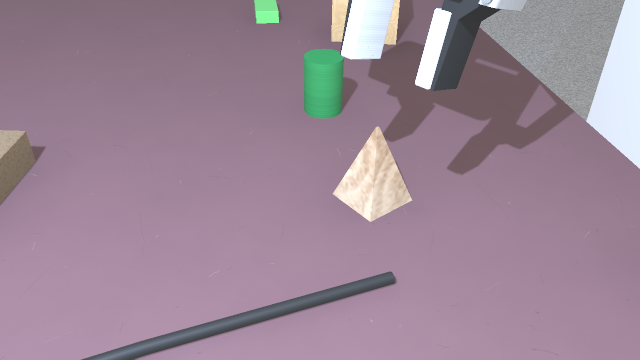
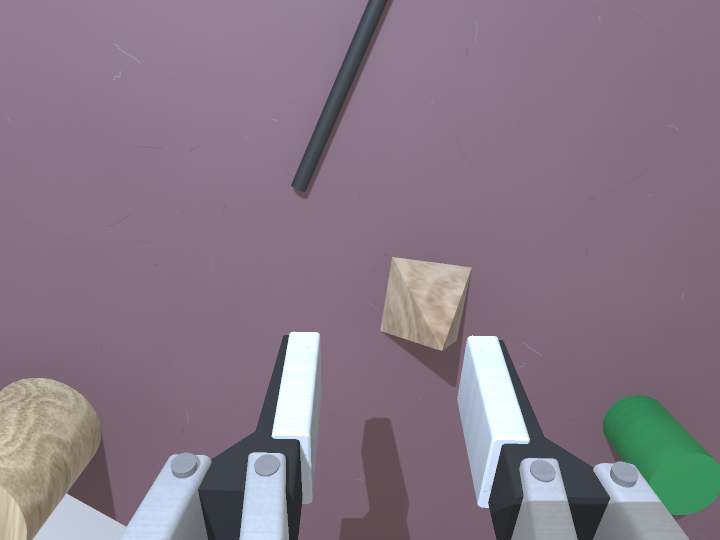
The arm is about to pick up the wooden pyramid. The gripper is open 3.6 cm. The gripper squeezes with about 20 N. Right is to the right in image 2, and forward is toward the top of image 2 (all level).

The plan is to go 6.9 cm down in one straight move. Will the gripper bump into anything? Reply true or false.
true
